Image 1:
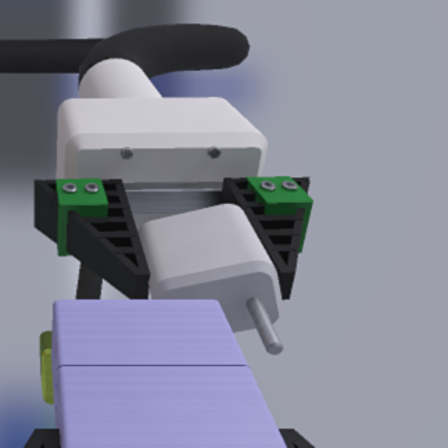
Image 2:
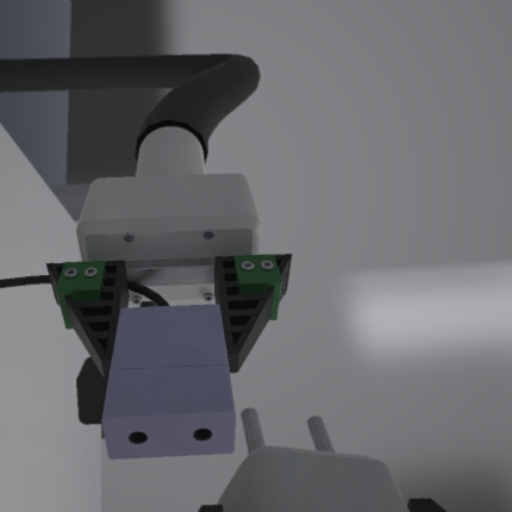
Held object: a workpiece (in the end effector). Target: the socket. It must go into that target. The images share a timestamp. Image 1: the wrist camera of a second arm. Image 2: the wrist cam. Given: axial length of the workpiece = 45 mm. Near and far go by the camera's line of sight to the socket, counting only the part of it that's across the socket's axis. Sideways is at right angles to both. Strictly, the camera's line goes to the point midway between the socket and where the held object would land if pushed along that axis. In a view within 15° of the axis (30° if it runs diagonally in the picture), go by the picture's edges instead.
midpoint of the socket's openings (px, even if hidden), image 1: (133, 331)
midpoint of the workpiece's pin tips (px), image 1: (238, 357)
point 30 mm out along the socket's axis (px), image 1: (112, 245)
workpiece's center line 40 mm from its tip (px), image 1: (196, 247)
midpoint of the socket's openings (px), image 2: (170, 436)
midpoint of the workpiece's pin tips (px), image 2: (282, 415)
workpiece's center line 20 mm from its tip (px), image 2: (306, 501)
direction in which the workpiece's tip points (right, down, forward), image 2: [-0.08, -0.47, 0.88]
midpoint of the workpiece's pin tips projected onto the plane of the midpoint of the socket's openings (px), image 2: (276, 392)
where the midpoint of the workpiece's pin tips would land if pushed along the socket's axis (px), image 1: (249, 382)
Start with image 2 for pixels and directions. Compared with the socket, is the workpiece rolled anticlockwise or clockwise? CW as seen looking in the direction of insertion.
clockwise
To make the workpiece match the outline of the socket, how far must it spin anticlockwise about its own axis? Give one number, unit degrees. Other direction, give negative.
18
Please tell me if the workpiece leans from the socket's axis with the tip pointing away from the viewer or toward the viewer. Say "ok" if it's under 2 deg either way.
toward
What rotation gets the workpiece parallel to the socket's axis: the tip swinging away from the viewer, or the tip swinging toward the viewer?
away
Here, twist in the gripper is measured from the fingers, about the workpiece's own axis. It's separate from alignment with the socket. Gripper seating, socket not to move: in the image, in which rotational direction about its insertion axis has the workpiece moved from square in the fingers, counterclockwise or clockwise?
Clockwise
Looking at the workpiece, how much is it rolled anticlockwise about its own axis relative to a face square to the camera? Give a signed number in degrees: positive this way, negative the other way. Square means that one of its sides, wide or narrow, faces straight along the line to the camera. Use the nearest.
-33
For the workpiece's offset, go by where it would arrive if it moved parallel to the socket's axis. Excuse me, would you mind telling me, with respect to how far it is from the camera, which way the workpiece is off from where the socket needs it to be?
Too near the camera
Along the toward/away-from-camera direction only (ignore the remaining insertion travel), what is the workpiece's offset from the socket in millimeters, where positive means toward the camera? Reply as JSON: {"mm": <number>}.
{"mm": 14}
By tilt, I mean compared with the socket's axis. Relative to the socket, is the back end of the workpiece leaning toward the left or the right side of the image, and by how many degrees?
Toward the right side, 2 degrees
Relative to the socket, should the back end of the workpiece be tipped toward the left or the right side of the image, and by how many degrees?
Toward the left side, 2 degrees
